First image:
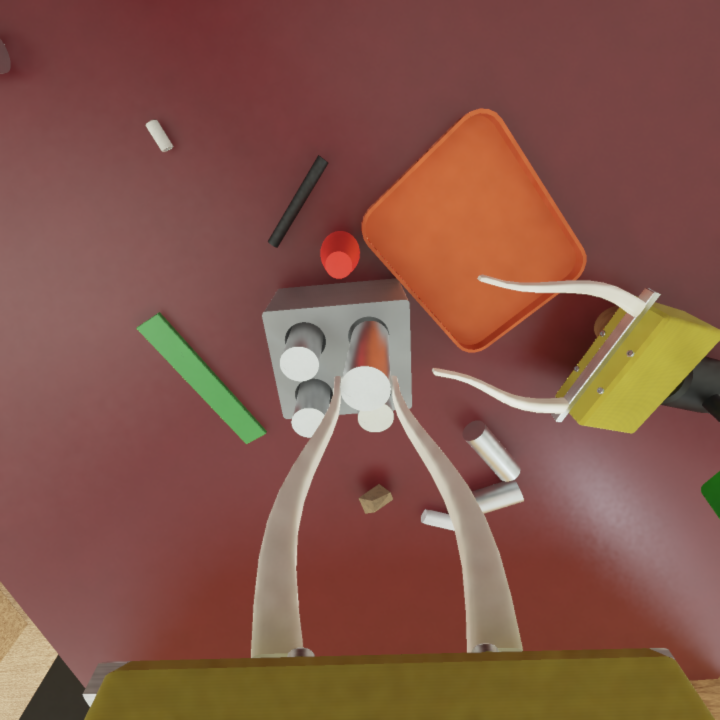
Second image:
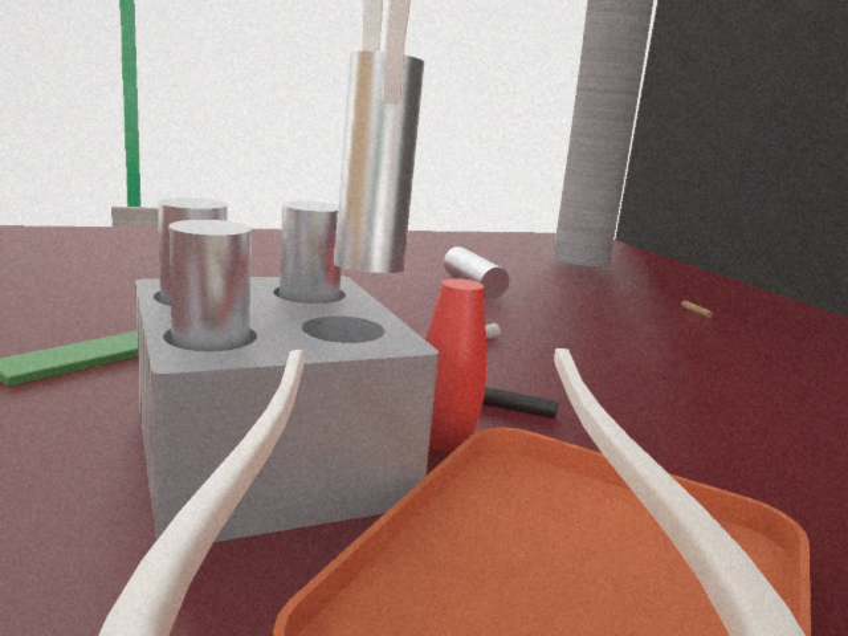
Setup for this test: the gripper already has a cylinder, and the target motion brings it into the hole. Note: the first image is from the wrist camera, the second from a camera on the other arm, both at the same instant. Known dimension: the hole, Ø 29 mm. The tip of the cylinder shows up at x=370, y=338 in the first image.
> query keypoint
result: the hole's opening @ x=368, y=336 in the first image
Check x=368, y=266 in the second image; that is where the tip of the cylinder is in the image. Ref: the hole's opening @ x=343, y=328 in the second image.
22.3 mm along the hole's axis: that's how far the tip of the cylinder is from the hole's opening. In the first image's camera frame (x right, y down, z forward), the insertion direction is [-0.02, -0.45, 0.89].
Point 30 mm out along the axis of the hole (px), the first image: x=370, y=354
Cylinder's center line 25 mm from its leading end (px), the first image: x=368, y=354
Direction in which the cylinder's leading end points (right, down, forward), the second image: [-0.10, 0.97, 0.21]

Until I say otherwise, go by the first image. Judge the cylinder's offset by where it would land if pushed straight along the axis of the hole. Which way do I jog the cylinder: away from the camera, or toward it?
away
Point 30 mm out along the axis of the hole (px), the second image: x=348, y=244

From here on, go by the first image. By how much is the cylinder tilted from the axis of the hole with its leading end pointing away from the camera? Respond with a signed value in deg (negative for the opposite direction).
+3

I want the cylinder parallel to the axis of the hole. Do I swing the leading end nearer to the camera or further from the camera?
Nearer
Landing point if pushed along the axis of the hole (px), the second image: x=364, y=328
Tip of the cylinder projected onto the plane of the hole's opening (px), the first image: x=368, y=326

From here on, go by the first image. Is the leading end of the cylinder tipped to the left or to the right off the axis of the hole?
Right

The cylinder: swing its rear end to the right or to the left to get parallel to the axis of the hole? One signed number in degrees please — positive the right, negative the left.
+4

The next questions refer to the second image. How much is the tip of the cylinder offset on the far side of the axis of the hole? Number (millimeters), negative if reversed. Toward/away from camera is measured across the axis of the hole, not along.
+2

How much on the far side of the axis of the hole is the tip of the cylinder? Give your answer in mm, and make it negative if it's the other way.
+2
